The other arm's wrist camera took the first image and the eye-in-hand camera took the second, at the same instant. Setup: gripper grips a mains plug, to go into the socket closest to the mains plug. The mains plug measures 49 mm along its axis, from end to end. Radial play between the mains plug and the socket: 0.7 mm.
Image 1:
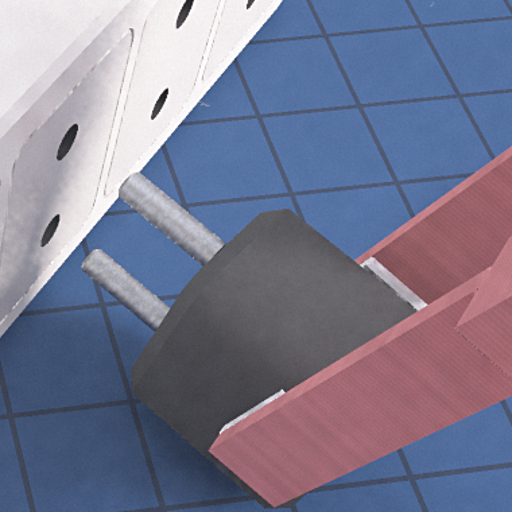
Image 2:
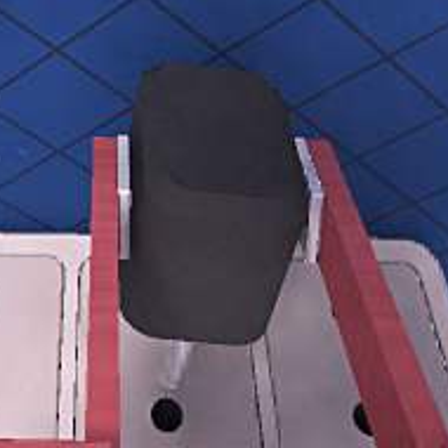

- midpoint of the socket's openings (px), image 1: [58, 188]
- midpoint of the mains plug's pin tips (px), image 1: [106, 221]
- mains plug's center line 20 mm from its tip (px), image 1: [207, 305]
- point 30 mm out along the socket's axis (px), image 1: [232, 278]
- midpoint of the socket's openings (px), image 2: [164, 359]
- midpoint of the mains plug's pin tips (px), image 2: [167, 327]
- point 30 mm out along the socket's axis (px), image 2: [173, 273]
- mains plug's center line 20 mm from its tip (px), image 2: [187, 253]
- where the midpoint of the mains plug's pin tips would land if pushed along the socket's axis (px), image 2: [164, 351]
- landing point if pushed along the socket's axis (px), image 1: [56, 195]
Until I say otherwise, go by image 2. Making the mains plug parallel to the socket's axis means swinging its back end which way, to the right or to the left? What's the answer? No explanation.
left
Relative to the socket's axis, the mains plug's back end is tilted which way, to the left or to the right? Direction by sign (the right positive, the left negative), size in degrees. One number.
6
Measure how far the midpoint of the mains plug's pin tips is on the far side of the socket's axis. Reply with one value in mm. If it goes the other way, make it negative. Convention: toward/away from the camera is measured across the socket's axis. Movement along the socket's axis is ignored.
1
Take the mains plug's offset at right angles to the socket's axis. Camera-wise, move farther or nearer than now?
Nearer
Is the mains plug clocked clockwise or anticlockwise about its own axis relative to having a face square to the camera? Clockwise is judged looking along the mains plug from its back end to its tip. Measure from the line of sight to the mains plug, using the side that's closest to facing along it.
anticlockwise
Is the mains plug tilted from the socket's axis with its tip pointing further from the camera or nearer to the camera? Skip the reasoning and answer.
nearer
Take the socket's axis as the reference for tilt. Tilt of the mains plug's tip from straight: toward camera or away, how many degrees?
Toward, 10°
